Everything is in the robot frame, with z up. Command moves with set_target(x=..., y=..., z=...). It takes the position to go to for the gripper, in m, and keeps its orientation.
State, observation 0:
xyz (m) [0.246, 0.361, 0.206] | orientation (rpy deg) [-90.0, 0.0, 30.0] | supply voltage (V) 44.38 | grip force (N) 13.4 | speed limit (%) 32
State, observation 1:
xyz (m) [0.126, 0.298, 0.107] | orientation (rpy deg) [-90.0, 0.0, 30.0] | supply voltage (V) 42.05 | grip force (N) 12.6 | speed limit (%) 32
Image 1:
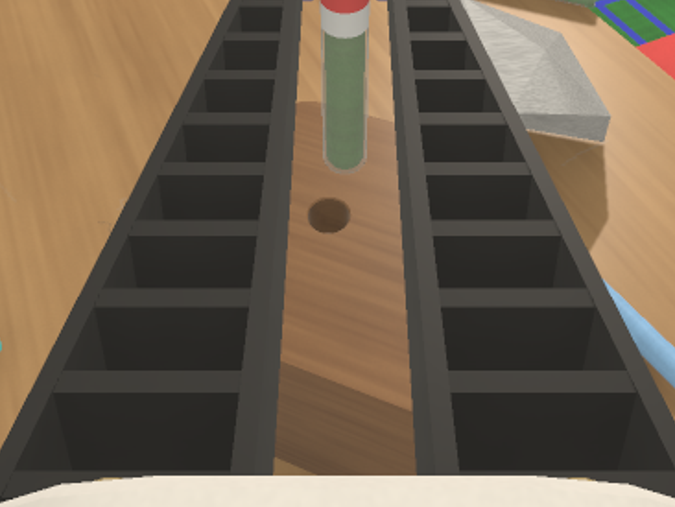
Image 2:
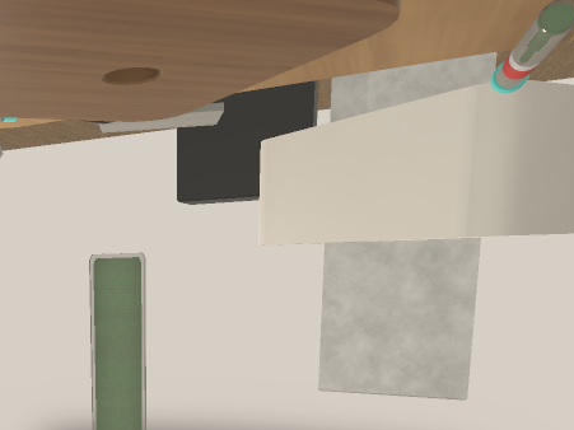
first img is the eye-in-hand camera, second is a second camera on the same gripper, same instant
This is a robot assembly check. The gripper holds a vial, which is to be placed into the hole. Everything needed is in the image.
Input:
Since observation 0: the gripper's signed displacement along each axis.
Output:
[-0.120, -0.063, -0.099]
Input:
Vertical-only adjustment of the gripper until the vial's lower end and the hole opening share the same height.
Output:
set_target(x=0.126, y=0.298, z=0.072)
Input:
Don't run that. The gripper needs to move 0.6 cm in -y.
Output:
set_target(x=0.126, y=0.292, z=0.107)
